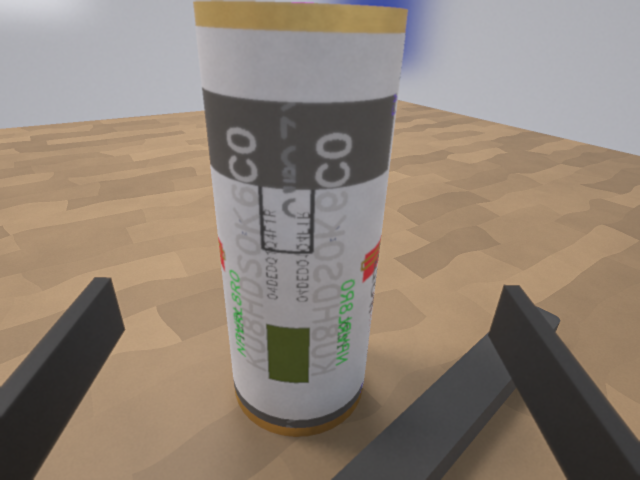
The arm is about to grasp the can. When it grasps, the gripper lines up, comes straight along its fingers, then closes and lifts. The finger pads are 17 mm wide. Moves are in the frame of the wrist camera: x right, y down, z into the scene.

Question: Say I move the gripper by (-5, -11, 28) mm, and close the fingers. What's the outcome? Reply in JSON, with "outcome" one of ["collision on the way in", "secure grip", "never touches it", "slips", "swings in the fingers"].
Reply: {"outcome": "secure grip"}

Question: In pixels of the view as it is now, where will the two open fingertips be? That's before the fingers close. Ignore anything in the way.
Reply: (147, 256) and (441, 262)

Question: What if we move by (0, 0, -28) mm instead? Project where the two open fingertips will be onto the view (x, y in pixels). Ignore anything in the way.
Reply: (42, 327) and (560, 335)

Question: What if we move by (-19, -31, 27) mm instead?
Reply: (102, 191) and (400, 198)

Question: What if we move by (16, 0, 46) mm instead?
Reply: (227, 283) and (484, 288)

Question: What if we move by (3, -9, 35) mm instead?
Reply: (180, 260) and (458, 265)
